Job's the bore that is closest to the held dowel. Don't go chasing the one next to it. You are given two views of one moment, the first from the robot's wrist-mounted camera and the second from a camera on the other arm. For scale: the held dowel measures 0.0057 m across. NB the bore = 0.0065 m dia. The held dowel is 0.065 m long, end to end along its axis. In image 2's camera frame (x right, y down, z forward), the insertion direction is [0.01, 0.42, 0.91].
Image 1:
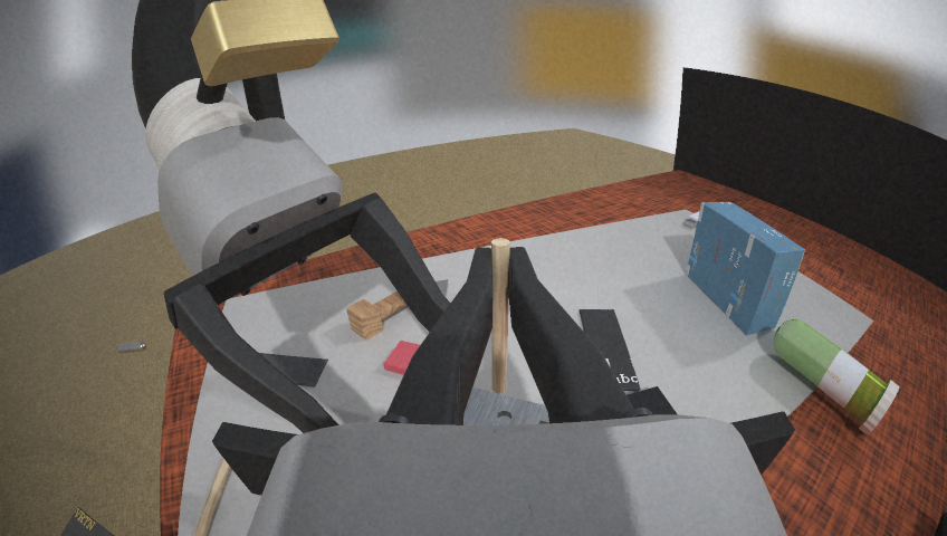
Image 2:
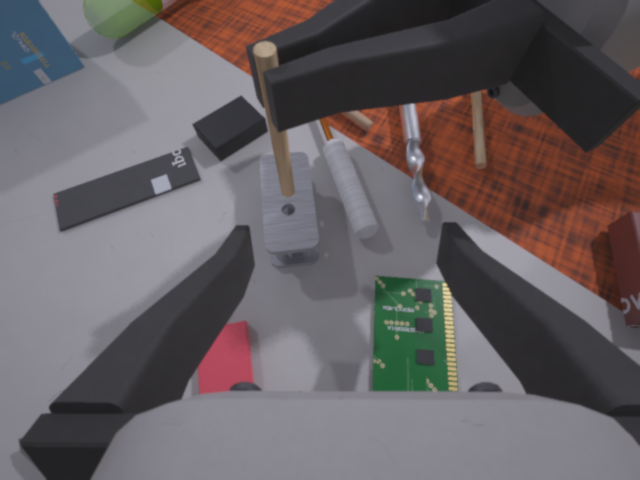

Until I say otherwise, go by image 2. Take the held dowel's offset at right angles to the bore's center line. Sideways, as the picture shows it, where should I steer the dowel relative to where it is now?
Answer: Further left
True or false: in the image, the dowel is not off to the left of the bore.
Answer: True
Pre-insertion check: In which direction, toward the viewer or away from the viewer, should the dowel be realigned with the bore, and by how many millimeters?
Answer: Away from the viewer, 2.4 mm
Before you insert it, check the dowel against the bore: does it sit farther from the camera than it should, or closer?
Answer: Closer
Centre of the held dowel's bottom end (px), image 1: [499, 388]
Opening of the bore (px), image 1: [504, 416]
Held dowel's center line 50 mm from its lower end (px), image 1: [500, 283]
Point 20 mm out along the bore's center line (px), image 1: [505, 385]
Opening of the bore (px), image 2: [288, 209]
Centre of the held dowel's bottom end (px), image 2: [288, 191]
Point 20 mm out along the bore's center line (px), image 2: [284, 185]
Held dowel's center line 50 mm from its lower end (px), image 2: [272, 96]
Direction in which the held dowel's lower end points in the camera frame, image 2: [0.01, 0.42, 0.91]
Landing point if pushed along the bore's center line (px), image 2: [291, 213]
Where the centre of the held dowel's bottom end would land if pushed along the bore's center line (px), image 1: [498, 417]
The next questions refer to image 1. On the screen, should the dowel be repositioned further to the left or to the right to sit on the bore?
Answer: It should be repositioned further to the right.
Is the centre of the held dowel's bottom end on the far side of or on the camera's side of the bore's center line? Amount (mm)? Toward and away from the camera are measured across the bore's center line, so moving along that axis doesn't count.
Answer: Camera's side, 0.6 mm
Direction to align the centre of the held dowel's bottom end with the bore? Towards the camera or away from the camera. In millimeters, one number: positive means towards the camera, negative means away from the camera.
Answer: -0.6
